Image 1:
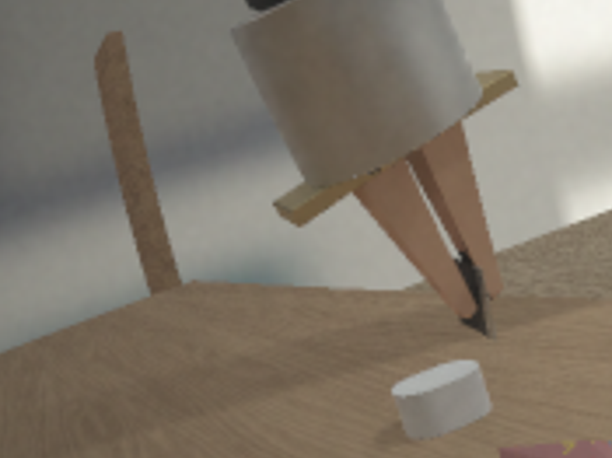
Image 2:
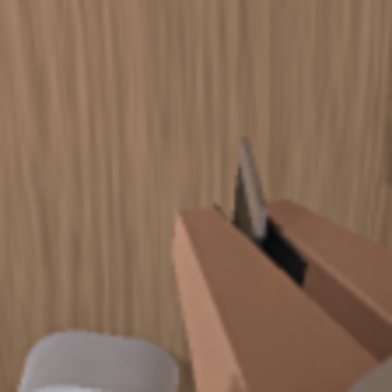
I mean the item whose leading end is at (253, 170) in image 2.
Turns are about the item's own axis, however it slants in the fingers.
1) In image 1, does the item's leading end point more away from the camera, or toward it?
toward

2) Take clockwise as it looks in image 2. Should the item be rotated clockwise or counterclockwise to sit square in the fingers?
counterclockwise

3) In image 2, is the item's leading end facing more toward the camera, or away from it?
toward

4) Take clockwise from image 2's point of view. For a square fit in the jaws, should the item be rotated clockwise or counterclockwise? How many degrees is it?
counterclockwise, 17 degrees
